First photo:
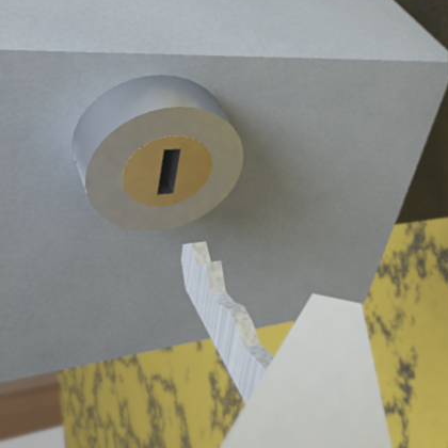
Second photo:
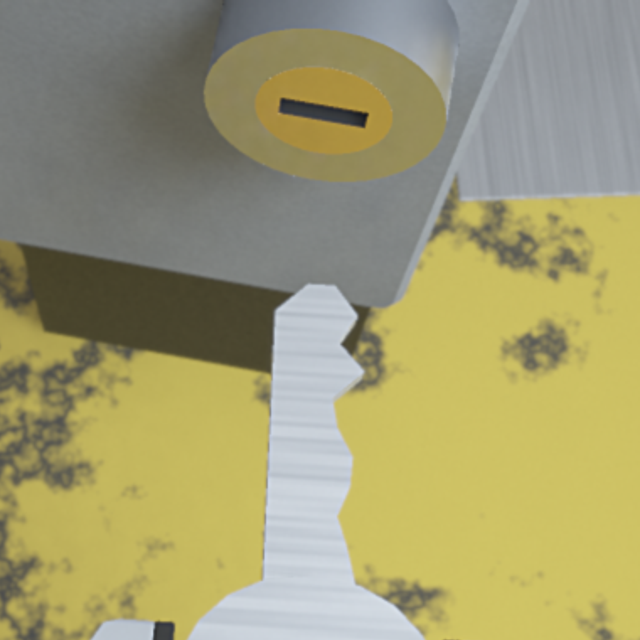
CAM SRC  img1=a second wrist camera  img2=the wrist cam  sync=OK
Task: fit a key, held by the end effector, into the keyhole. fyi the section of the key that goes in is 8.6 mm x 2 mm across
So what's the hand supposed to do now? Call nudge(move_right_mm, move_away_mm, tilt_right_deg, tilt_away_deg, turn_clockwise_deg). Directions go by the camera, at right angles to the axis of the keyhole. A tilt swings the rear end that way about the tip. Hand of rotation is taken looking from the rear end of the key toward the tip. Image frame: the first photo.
nudge(2.2, 4.3, -3, 7, 0)
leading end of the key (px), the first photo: [189, 251]
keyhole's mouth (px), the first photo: [168, 171]
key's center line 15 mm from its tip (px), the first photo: [226, 317]
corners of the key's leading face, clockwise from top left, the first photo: [183, 244], [197, 242], [195, 257], [181, 259]
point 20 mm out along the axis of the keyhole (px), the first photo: [207, 252]
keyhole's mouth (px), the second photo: [323, 112]
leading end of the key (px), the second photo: [320, 289]
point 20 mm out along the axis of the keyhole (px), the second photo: [290, 281]
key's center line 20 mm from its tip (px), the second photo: [313, 486]
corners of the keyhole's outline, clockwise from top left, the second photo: [280, 96], [369, 112], [365, 128], [278, 112]
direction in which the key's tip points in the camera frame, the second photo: [0.06, -0.96, 0.28]
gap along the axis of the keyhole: 22.3 mm
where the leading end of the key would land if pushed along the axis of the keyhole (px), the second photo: [356, 94]
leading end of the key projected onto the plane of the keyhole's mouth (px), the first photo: [146, 159]
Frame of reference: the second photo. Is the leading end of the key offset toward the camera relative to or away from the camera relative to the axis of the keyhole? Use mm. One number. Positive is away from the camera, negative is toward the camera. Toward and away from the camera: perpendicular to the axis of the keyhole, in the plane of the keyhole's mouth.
-3.8
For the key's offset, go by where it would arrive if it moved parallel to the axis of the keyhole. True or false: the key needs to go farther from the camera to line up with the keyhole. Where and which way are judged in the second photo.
True
